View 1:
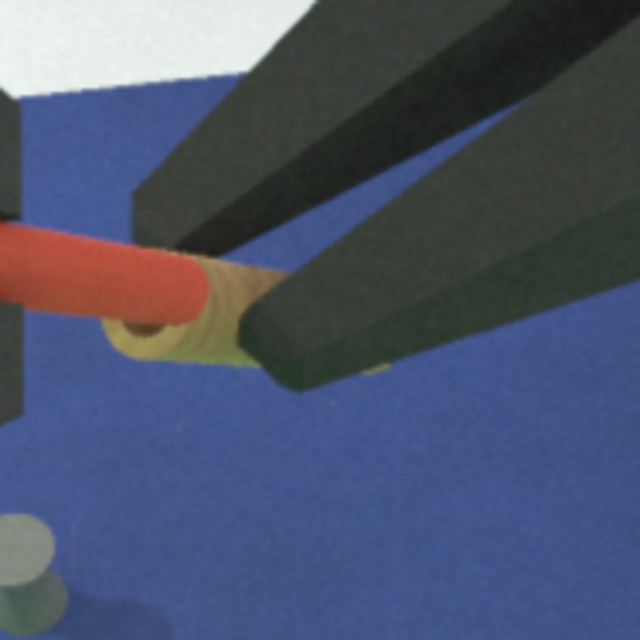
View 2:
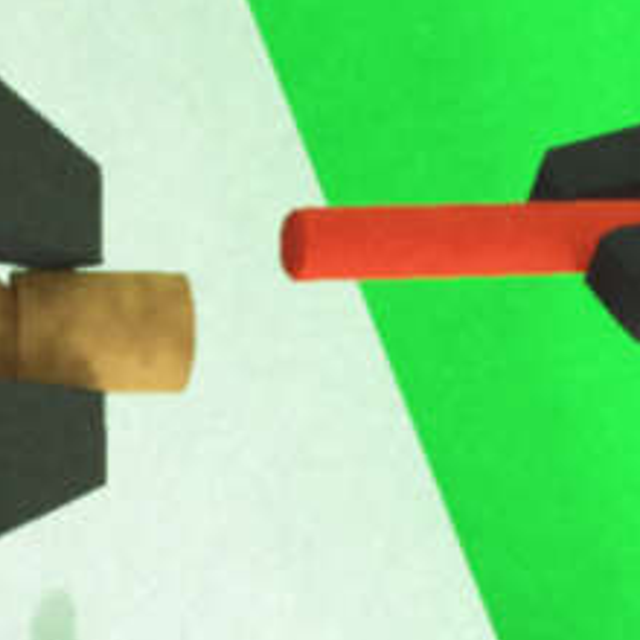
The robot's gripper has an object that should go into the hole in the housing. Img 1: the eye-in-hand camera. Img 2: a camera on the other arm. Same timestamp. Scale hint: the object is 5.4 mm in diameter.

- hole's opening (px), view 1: [145, 304]
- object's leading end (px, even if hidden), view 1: [180, 291]
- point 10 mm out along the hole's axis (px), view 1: [74, 295]
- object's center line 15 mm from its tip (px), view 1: [71, 275]
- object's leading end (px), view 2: [287, 245]
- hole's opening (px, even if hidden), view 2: [180, 332]
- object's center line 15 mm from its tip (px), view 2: [478, 240]
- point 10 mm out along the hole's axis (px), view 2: [303, 333]
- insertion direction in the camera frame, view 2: [-0.98, 0.02, -0.18]
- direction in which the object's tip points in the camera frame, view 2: [-0.99, 0.06, -0.15]
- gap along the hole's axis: 7 mm
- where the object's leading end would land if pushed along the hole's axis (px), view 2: [197, 243]
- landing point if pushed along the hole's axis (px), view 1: [226, 297]
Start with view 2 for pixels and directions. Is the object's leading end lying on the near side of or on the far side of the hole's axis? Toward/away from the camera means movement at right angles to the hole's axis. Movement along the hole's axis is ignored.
near side
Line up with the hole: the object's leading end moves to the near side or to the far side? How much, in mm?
4 mm to the far side
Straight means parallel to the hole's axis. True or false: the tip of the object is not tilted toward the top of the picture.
True
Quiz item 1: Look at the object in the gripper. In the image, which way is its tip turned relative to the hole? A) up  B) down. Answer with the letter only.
B
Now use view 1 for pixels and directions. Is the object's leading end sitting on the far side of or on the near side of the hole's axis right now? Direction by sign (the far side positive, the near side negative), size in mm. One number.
-8
